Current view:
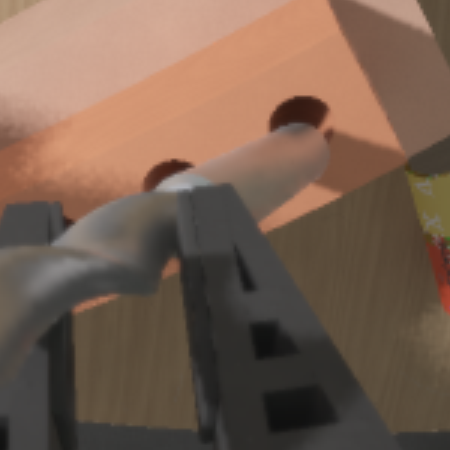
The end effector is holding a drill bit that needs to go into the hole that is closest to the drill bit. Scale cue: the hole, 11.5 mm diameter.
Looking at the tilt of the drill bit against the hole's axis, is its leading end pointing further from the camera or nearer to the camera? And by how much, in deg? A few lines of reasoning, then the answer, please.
Leading end at (300, 153)
50 mm back along its center line: (193, 215)
If it were straight, that would be at (329, 326)
The difference has a component of 114.2 px nearer to the camera
At about 6.95 px/mm, that's 114.2 / 6.95 = 16.4 mm
Its tail end leans asin(16.4 / 50) = 19° that way, so its leading end points further from the camera
Answer: 19° further

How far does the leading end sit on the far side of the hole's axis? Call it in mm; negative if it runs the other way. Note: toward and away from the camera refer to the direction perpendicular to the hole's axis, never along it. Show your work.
Leading end at (300, 153), hole at (301, 126)
Gap along the axis ≈ 2.0 mm
Pushed straight in, it lands at (299, 148)
Its miss has a component of 20.7 px further from the camera
Scale that way ≈ 5.29 px/mm
Offset = 20.7 / 5.29 = 3.9 mm
Answer: 3.9

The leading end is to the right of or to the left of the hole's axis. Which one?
left

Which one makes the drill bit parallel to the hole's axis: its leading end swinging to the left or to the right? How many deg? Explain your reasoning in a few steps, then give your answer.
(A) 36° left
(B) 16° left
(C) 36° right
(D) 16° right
Leading end at (300, 153)
50 mm back along its center line: (193, 215)
If it were straight, that would be at (329, 326)
The difference has a component of 114.3 px to the left
At about 8.46 px/mm, that's 114.3 / 8.46 = 13.5 mm
Its tail end leans asin(13.5 / 50) = 16° that way, so its leading end points to the right
Answer: B
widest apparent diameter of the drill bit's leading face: 50 px
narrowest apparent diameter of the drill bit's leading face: 48 px
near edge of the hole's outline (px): (295, 96)
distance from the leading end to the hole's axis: 4.1 mm
